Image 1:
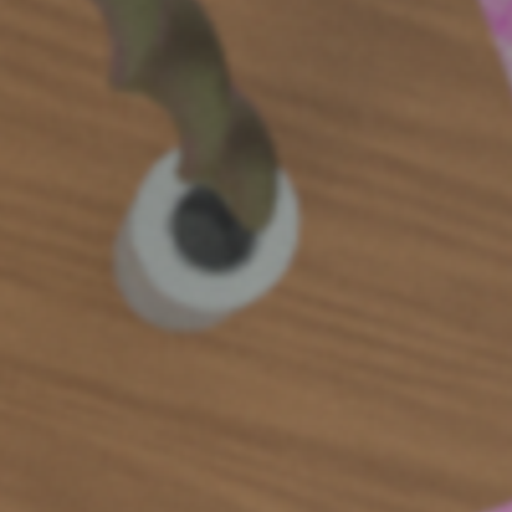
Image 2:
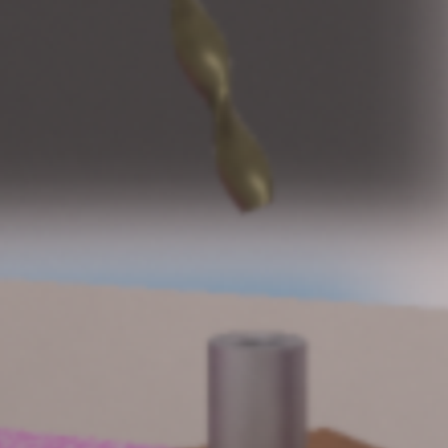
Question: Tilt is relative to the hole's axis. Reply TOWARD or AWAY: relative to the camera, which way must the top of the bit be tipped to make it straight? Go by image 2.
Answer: TOWARD
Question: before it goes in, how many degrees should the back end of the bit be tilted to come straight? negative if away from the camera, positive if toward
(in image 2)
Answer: +7°
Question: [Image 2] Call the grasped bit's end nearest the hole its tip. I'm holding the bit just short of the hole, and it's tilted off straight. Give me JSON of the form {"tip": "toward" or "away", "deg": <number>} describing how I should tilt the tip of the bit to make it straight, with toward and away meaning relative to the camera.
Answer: {"tip": "away", "deg": 7}
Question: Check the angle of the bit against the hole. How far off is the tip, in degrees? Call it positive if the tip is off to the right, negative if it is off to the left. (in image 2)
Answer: +20°
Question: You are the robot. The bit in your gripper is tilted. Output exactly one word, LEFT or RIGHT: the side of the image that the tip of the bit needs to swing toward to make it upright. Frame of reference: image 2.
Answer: LEFT
